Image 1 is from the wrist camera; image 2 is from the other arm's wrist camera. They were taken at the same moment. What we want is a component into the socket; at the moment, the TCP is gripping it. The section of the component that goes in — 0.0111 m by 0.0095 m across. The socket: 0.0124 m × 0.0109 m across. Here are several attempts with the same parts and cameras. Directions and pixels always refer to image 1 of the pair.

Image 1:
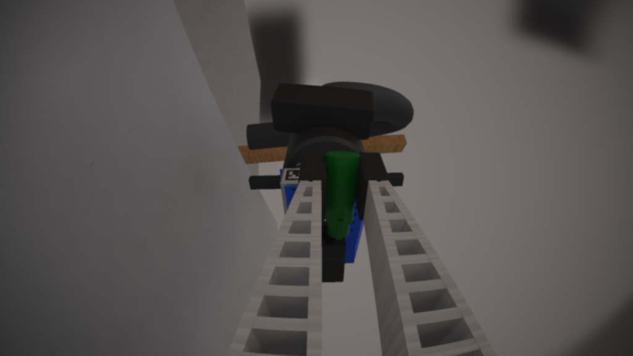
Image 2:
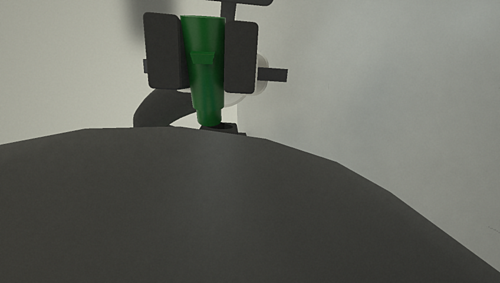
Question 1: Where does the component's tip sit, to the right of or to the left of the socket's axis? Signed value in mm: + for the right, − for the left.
4.1
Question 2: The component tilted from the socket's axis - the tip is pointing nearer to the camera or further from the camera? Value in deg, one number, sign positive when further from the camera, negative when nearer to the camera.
-17

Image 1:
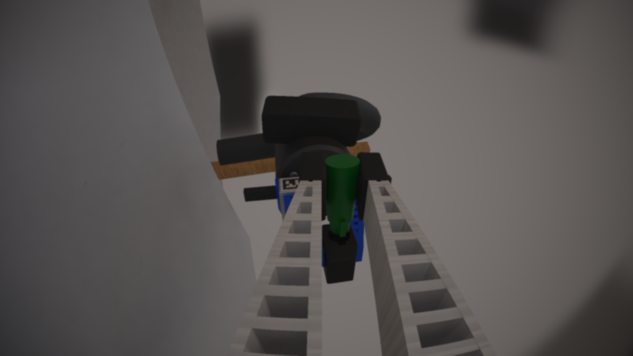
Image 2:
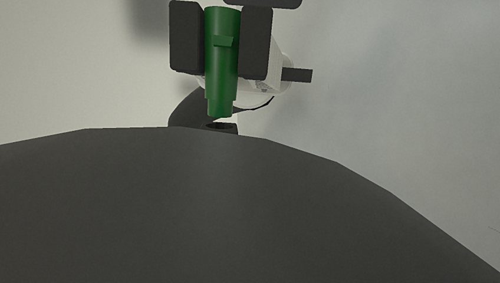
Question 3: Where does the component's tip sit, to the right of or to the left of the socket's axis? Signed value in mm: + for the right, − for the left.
0.0
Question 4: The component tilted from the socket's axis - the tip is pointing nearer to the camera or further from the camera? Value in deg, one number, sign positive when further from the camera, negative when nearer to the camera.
0

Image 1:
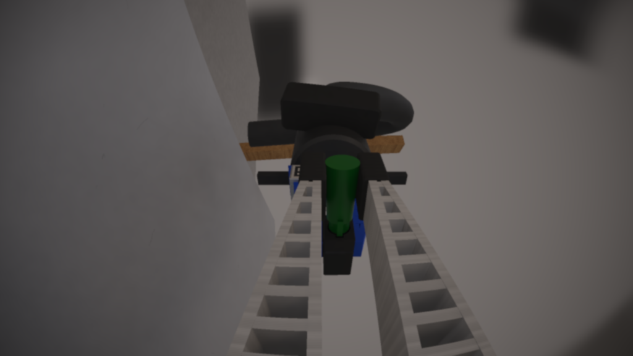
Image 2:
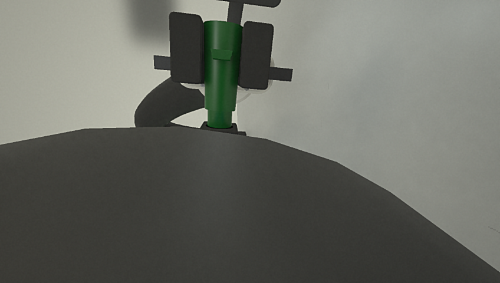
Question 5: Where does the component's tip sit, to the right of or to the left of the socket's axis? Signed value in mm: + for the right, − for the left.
0.0
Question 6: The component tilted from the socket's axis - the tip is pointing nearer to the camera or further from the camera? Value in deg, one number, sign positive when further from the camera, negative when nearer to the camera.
0
